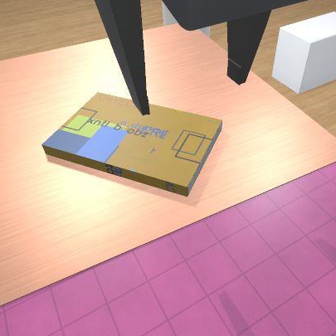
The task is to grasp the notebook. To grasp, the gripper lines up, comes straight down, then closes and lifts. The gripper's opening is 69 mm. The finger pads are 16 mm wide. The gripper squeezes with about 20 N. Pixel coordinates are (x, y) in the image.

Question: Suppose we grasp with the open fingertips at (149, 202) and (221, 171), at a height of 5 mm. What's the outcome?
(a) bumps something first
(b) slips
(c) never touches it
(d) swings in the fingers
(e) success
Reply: b
